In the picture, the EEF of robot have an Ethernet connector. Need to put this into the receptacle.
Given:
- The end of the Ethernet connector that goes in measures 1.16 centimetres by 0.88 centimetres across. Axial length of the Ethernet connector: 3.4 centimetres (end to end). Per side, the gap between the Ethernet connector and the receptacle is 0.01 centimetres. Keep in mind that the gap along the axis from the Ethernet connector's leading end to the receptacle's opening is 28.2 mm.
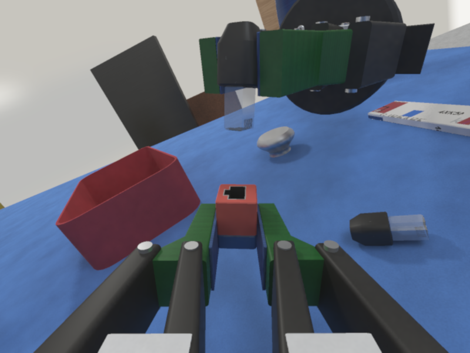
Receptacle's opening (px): (237, 192)
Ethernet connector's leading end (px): (239, 129)
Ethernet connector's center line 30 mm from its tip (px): (243, 39)
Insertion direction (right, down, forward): [0.02, 0.92, 0.39]
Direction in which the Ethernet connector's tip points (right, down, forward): [-0.03, 0.95, 0.31]
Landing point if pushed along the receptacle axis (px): (240, 194)
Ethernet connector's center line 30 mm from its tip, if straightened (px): (239, 38)
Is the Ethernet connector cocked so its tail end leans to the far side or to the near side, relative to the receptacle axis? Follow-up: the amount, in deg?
Far side, 5 degrees
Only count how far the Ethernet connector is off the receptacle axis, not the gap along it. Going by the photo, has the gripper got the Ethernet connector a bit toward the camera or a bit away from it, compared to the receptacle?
A bit toward the camera, 2.2 mm.
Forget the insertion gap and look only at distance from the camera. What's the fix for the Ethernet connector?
Move it away from the camera.
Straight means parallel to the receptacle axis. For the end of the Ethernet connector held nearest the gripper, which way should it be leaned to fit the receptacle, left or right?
left
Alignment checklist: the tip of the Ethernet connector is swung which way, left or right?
left
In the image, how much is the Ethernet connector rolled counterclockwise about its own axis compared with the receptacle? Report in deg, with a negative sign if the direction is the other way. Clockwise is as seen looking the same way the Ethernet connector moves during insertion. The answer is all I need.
-23
